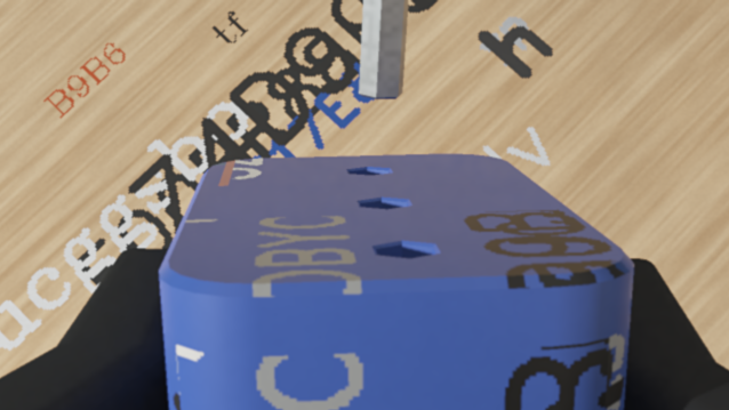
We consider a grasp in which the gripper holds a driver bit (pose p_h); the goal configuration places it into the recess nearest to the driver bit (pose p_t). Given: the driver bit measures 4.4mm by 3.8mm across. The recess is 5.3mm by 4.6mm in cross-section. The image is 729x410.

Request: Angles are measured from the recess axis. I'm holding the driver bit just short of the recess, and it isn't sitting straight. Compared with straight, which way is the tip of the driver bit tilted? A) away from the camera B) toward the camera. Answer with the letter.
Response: A
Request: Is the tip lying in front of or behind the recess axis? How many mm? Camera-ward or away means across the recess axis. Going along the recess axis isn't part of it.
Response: 3.2 mm behind
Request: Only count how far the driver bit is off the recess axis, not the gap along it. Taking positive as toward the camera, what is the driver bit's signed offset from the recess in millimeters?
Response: -3.2 mm
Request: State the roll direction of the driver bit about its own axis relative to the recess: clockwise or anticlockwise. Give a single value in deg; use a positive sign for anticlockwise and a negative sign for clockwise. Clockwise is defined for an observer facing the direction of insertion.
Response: -17
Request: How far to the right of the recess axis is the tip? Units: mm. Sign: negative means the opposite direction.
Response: -0.3
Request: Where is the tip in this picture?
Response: (380, 95)
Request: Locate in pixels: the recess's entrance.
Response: (384, 203)
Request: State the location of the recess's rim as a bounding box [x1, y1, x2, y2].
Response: [359, 197, 409, 208]
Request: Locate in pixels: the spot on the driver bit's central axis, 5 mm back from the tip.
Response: (383, 42)
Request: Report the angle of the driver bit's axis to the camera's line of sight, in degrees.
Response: 78
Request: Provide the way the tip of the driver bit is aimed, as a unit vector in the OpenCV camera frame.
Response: [-0.05, 0.91, 0.40]
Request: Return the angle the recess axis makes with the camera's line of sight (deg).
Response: 78
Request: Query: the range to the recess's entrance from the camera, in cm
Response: 9.7 cm
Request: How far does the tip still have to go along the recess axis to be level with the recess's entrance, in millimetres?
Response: 9.9 mm
